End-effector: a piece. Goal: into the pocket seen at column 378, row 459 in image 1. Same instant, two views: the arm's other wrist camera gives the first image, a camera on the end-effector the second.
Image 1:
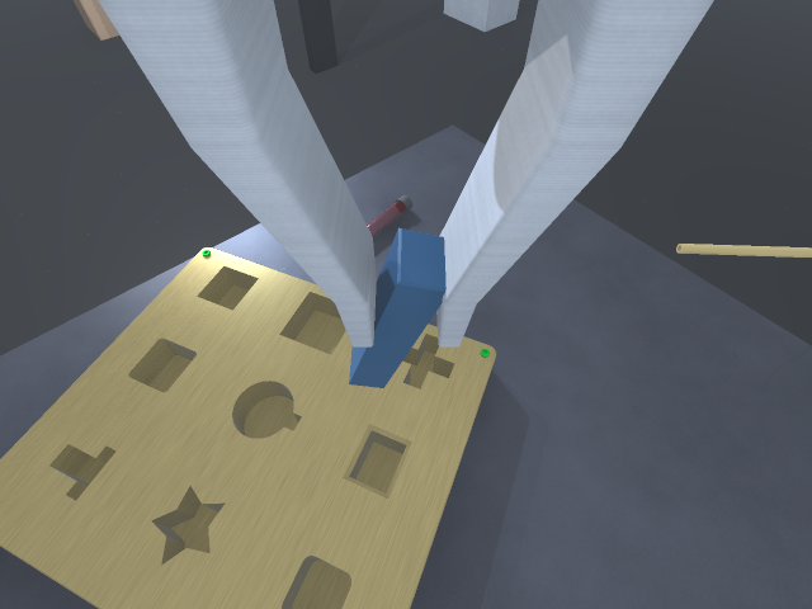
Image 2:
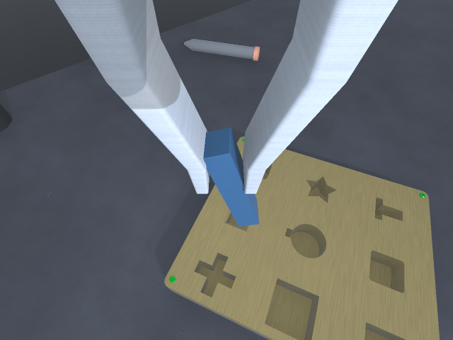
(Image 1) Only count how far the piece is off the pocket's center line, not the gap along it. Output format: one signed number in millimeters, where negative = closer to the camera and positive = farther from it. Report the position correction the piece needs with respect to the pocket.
-20
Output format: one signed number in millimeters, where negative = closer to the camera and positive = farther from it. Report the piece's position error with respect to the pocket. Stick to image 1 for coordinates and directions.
20
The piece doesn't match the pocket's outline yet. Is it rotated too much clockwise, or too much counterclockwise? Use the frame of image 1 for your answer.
It's rotated too much counterclockwise.
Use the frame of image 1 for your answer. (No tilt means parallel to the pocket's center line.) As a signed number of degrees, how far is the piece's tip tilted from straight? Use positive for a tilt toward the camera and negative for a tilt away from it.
-7°
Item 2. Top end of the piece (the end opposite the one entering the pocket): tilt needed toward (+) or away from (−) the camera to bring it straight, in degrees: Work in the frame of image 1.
-7°
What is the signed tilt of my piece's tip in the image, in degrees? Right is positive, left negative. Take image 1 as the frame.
-15°
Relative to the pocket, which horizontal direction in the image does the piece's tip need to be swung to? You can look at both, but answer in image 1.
Right
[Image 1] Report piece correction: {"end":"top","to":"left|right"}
{"end":"top","to":"left"}
